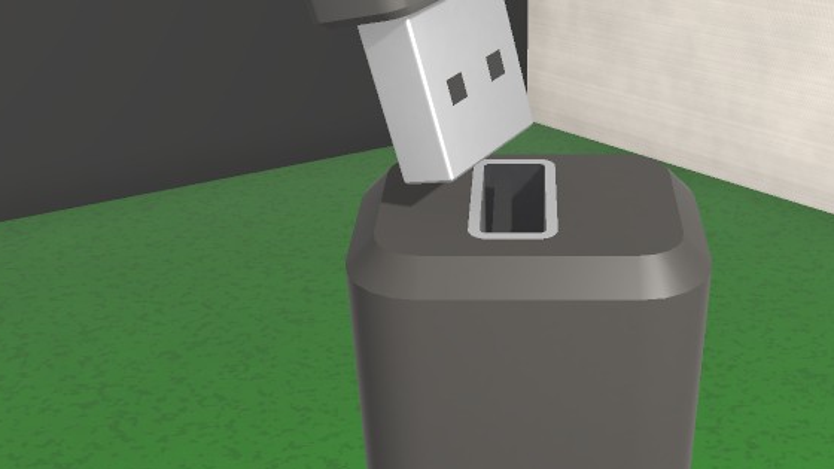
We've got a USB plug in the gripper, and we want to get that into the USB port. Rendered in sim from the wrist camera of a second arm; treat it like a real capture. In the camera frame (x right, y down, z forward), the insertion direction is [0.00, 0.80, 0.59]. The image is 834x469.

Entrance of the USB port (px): (513,196)
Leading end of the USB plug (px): (471,153)
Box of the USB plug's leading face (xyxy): [403, 124, 535, 185]
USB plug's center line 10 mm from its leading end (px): (435,20)
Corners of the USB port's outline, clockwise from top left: (484,163), (544,163), (546,233), (478,233)
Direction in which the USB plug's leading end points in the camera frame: [0.23, 0.85, 0.48]
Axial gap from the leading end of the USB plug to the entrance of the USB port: 4 mm
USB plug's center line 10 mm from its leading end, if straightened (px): (467,20)
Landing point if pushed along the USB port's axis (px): (473,196)
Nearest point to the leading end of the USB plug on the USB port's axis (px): (513,153)
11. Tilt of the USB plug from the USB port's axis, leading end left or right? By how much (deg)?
13° right
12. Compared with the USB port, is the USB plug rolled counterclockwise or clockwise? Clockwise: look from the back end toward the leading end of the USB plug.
Clockwise
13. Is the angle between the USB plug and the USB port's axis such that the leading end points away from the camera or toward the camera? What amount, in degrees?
7° toward
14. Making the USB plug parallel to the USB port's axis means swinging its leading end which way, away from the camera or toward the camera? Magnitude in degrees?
7° away
